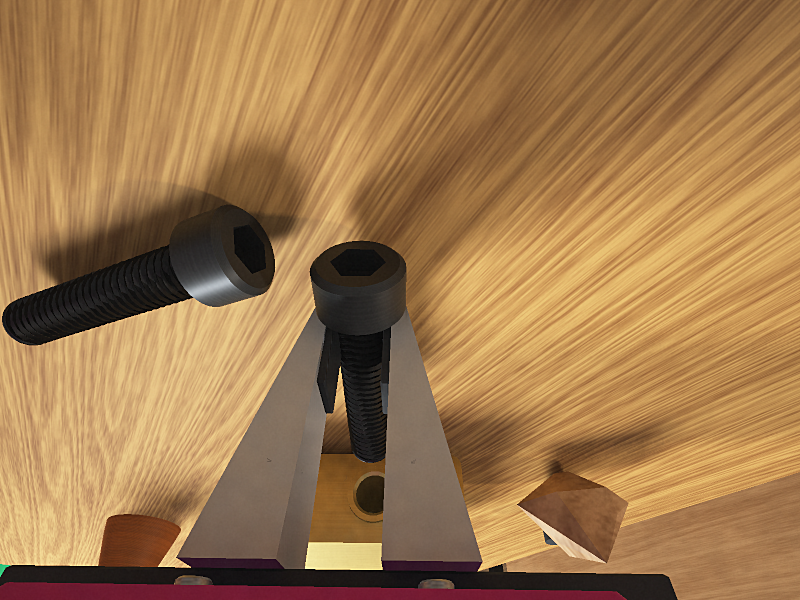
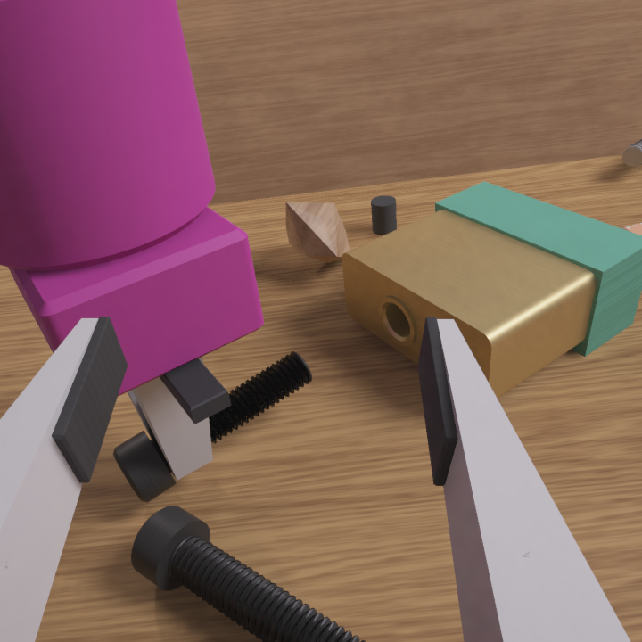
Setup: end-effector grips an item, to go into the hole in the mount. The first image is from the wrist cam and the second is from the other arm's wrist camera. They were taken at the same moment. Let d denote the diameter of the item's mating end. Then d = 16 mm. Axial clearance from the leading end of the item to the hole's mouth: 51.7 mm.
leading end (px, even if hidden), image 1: (371, 444)
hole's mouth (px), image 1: (374, 492)
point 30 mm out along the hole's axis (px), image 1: (370, 465)
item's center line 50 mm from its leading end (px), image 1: (364, 353)
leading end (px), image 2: (302, 366)
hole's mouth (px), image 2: (395, 321)
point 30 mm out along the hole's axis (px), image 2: (345, 348)
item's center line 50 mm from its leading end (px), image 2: (202, 429)
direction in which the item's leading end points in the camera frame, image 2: [0.80, -0.49, 0.34]
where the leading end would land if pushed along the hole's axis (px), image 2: (392, 318)
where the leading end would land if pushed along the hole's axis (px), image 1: (378, 495)

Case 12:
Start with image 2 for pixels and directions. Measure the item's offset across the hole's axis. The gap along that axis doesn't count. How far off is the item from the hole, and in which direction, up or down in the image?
2.2 mm up

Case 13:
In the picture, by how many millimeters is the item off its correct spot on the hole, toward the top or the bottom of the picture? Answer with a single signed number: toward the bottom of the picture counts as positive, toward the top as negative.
-2.2 mm

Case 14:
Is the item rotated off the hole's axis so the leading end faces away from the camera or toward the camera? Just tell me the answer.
toward

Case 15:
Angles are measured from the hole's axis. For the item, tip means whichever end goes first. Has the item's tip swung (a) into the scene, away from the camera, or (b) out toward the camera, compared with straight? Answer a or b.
b

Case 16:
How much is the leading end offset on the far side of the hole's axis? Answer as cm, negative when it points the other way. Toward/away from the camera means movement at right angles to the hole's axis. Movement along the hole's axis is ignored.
0.07

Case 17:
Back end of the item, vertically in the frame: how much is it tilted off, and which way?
4°, down

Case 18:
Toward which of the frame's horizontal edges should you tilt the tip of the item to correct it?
Toward the bottom edge
